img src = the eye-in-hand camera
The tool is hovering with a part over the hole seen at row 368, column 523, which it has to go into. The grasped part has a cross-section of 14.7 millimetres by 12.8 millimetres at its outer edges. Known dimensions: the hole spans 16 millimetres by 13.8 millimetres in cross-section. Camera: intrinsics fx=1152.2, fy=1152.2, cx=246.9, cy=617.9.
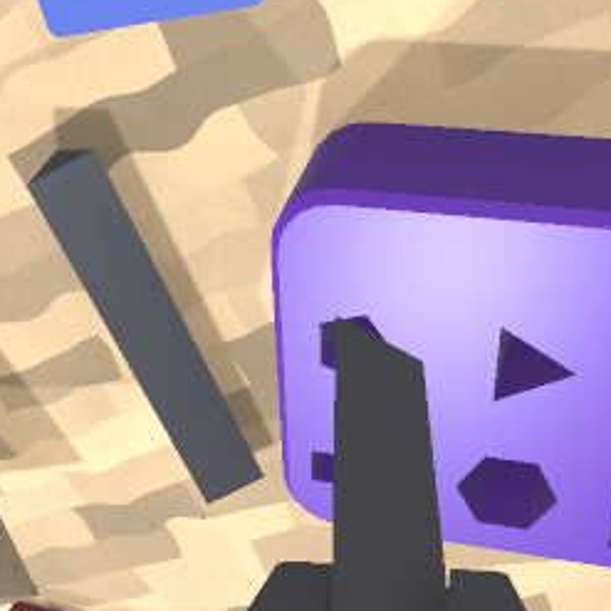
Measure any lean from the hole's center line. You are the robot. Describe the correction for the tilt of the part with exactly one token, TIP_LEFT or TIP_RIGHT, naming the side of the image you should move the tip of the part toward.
TIP_RIGHT
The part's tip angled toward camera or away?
away
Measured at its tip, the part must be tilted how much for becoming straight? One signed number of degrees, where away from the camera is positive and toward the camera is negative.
-10°
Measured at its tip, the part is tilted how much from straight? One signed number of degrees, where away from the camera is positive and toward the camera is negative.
+10°
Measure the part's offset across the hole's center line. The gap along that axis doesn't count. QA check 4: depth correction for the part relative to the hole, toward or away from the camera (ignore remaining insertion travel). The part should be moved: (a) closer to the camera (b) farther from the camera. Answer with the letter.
b
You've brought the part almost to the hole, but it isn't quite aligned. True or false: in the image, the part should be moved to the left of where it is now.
False
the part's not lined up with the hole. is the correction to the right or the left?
to the right
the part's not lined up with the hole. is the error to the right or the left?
to the left
